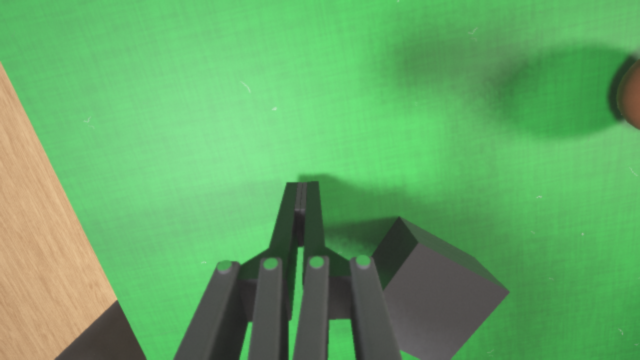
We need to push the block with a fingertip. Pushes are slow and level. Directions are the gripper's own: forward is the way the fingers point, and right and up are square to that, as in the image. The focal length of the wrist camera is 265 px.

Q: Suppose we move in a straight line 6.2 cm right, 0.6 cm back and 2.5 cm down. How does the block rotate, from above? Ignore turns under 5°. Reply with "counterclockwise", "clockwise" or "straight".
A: clockwise

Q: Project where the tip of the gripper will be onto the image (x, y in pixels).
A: (415, 239)

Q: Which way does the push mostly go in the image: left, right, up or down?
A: right

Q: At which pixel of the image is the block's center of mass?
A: (419, 290)

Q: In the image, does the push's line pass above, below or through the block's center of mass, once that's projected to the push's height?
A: Above it
